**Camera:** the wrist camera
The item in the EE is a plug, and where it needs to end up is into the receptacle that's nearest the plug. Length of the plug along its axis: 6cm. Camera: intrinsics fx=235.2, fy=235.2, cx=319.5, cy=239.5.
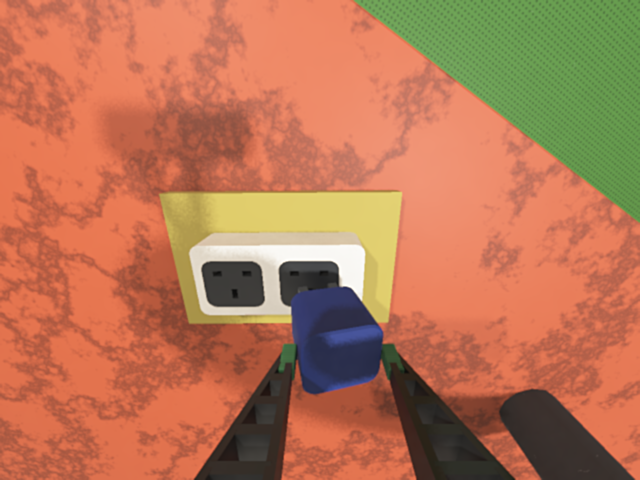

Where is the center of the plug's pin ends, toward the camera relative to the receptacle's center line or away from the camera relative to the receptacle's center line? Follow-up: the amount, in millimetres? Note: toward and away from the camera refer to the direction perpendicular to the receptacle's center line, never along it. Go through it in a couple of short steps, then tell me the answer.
Tip at x=317, y=298, receptacle at x=309, y=284
Gap along the axis ≈ 4.7 mm
Pushed straight in, it lands at x=317, y=294
Its miss has a component of 9.6 px away from the camera
Scale that way ≈ 1.15 px/mm
Offset = 9.6 / 1.15 = 8.3 mm
Final answer: 8.3 mm away

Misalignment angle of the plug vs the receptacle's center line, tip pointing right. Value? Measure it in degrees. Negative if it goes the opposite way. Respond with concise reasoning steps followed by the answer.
Tip at x=317, y=298
50 mm back along its center line: x=337, y=347
If it were straight, that would be at x=316, y=349
The difference has a component of 21.7 px right
At about 1.82 px/mm, that's 21.7 / 1.82 = 11.9 mm
Its tail end leans asin(11.9 / 50) = 14° that way, so its tip points left
Final answer: -14
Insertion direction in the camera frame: [0.00, -0.33, 0.94]
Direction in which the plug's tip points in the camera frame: [-0.24, -0.32, 0.92]
